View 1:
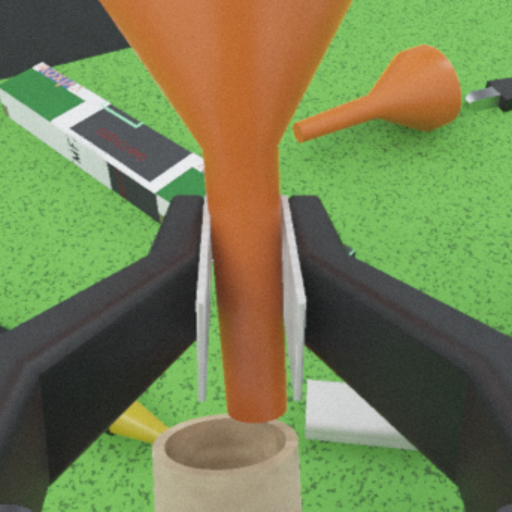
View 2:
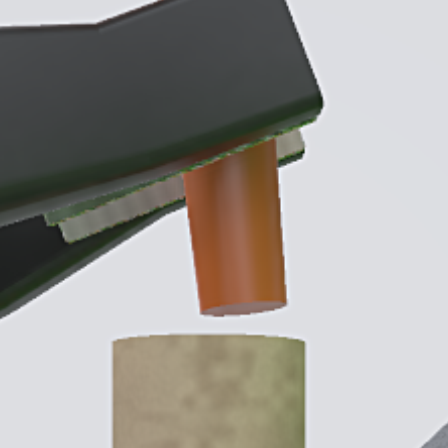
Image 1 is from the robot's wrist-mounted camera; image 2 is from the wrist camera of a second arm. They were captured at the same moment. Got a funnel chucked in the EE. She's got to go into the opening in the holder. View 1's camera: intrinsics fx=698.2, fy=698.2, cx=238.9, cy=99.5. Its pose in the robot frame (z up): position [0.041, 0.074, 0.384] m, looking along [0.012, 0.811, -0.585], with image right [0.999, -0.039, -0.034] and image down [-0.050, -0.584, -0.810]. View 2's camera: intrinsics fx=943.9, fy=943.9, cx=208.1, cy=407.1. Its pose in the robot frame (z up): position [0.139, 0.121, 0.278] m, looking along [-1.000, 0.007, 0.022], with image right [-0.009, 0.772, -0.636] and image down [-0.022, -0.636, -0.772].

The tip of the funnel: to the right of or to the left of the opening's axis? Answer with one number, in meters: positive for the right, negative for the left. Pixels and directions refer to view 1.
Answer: 0.0049
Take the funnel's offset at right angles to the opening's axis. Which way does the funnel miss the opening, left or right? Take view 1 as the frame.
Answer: right
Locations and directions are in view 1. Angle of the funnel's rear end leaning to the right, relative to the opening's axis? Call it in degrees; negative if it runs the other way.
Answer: -1
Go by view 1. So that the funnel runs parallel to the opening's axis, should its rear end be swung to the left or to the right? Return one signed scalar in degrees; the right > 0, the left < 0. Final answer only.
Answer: 1
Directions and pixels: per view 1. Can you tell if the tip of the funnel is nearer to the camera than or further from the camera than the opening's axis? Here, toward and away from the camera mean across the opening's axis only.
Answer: further
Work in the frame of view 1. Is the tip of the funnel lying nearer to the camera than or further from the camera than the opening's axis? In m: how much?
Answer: further, 0.0036 m
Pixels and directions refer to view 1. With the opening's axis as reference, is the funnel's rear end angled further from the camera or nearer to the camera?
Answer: nearer
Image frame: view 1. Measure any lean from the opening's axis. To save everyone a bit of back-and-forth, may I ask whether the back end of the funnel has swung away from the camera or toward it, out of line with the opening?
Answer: Toward
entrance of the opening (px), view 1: (225, 441)
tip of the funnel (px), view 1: (257, 408)
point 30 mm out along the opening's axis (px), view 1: (215, 230)
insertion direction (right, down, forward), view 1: [0.05, 1.00, -0.07]
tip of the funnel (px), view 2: (243, 309)
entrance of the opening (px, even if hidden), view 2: (208, 343)
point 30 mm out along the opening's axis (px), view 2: (209, 68)
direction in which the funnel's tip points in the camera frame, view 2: [0.10, 0.99, -0.04]
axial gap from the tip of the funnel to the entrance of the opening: 0.0031 m
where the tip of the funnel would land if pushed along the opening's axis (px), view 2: (243, 339)
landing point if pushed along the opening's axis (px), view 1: (258, 429)
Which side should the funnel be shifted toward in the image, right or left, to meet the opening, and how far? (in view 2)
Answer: Left, 3.7 mm
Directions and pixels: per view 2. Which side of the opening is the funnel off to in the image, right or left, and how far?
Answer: Right, 3.7 mm
